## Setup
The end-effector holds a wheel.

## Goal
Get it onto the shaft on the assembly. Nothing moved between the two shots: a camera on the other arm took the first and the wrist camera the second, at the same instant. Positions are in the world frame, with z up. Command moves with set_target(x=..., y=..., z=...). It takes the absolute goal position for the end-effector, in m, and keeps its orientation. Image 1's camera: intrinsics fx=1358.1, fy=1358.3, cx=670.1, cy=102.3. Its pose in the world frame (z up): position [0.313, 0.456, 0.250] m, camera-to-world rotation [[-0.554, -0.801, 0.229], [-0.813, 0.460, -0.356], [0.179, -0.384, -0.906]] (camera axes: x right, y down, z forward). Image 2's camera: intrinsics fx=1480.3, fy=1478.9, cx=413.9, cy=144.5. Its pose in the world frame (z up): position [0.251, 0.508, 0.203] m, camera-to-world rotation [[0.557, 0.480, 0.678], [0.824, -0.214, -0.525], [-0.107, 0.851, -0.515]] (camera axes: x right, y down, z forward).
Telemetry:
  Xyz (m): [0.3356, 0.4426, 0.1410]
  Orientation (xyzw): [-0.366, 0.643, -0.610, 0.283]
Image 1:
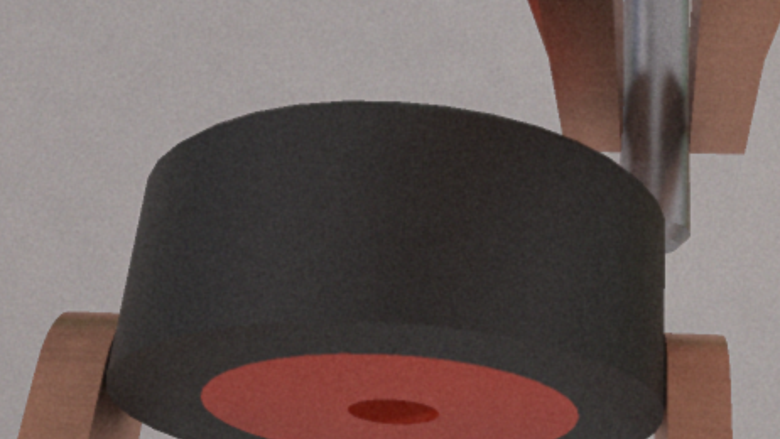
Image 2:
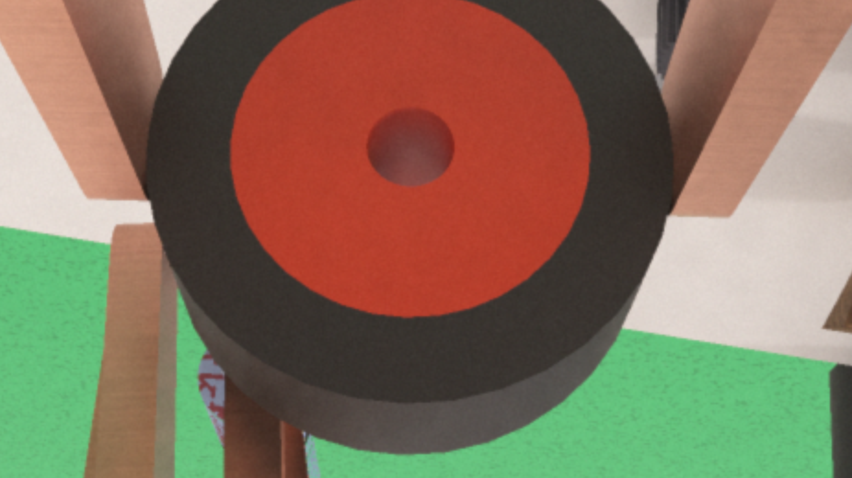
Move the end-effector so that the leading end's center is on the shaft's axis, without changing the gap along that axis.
set_target(x=0.3232, y=0.4260, z=0.1368)
